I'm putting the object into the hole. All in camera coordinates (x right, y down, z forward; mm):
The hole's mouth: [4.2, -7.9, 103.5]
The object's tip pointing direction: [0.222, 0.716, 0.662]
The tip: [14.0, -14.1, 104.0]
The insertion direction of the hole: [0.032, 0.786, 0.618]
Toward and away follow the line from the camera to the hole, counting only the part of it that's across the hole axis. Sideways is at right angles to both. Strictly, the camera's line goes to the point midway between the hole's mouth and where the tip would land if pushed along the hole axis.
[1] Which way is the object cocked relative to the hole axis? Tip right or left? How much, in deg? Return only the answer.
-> 11° right
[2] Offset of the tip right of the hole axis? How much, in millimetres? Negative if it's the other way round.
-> 9.6
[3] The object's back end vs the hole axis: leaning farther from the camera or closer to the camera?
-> closer
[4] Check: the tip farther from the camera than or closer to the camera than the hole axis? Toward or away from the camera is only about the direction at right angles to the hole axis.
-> farther
